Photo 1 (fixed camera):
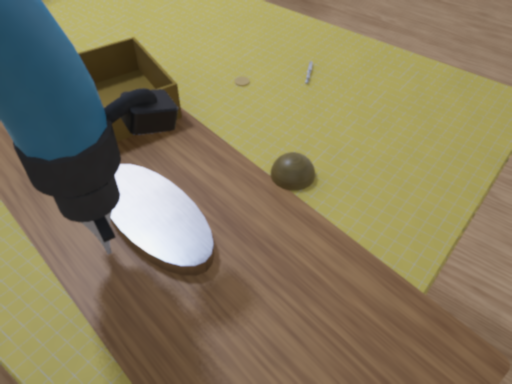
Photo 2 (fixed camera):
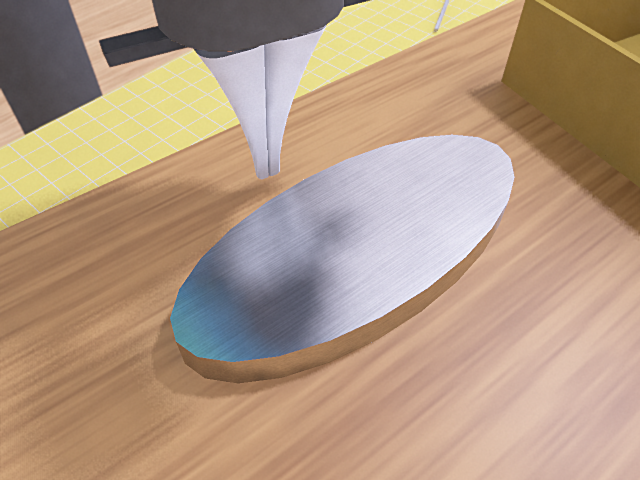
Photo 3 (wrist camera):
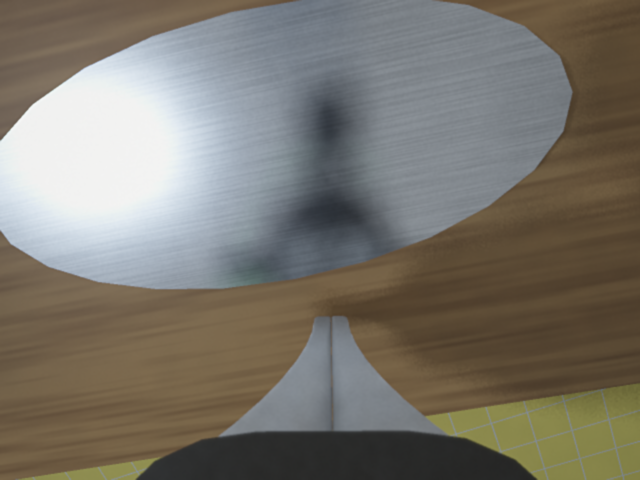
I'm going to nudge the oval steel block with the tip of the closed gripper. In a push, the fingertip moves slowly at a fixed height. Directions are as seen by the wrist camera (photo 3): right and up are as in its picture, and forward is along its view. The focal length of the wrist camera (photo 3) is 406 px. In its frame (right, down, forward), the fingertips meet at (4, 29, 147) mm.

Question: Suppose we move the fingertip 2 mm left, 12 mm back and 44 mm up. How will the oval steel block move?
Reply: It slides, and turns counterclockwise by about 10° (seen from above).

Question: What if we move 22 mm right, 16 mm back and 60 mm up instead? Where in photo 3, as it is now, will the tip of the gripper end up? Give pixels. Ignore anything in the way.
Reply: (402, 145)
